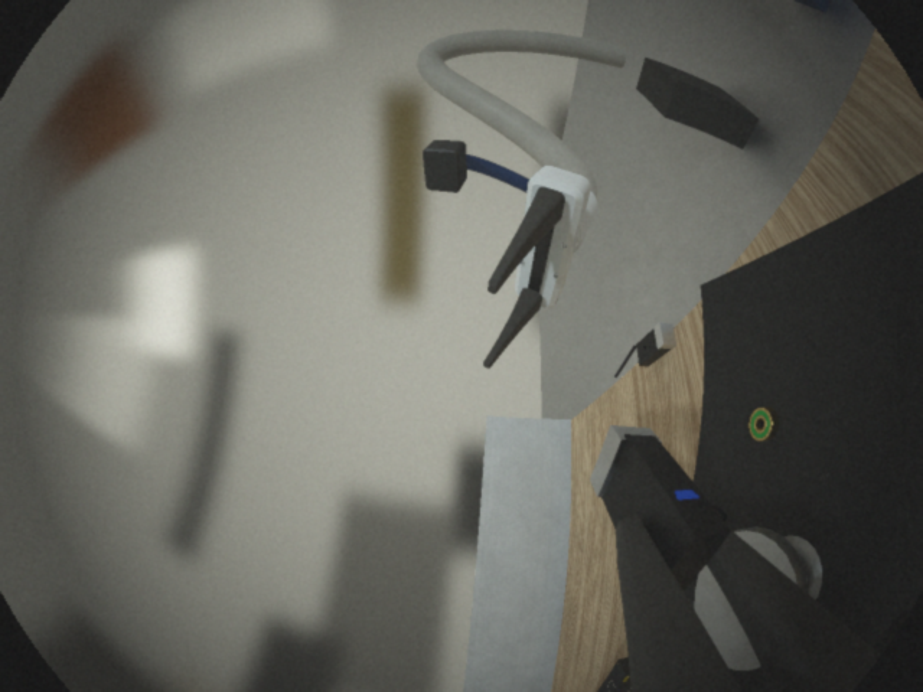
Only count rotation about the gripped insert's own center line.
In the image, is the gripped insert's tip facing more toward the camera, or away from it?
away
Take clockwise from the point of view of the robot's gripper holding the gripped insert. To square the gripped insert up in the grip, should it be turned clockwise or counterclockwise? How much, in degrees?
8° counterclockwise
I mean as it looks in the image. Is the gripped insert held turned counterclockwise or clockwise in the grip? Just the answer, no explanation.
clockwise
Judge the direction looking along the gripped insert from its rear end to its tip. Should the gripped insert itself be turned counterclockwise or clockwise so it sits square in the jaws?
counterclockwise
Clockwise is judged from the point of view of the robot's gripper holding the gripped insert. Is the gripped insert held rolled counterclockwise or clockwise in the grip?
clockwise
